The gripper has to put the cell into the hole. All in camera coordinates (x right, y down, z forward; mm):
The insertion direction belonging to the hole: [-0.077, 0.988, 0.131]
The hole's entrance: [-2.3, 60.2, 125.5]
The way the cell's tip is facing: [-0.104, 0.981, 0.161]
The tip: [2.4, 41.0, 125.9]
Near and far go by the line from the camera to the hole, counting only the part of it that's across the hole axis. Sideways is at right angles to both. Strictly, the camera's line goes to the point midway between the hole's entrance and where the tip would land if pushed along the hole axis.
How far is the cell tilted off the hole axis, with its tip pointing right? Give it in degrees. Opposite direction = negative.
-1.6
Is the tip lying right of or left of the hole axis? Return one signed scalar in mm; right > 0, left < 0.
3.1
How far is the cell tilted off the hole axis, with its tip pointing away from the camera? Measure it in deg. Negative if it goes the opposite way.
1.6
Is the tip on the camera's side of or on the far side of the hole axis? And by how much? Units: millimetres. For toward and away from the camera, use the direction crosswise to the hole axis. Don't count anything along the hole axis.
Far side, 3.1 mm
